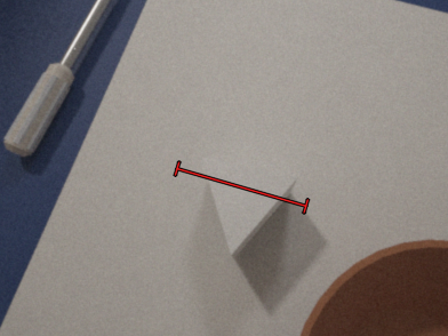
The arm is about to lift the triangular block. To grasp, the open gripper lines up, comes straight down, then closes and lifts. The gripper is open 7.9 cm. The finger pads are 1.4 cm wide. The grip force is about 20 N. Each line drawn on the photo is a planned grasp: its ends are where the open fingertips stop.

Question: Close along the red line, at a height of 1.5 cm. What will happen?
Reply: It's held firmly, and lifts cleanly.
